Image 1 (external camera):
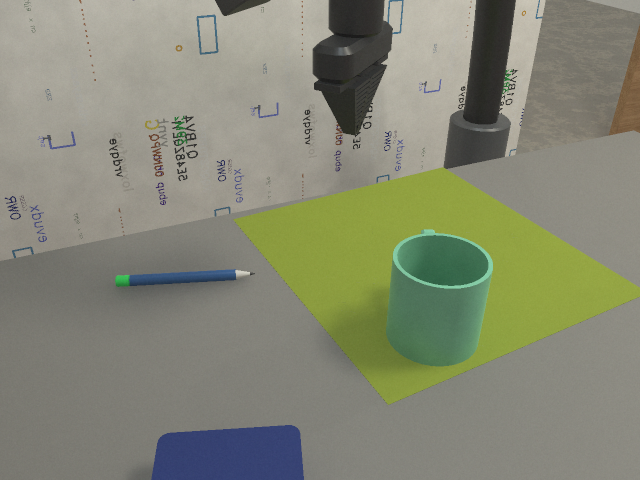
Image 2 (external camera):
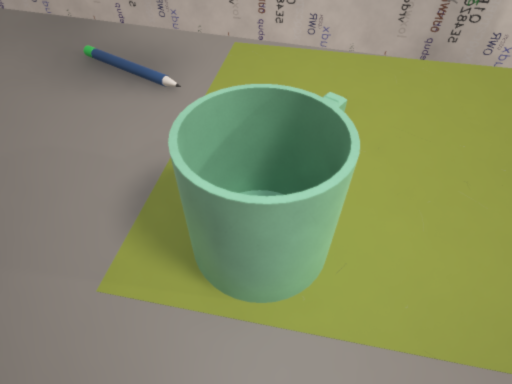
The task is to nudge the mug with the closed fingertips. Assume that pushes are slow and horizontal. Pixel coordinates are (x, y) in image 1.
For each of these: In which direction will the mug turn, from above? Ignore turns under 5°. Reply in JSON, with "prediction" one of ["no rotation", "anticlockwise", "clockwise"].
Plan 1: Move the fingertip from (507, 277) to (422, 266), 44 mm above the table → {"prediction": "anticlockwise"}
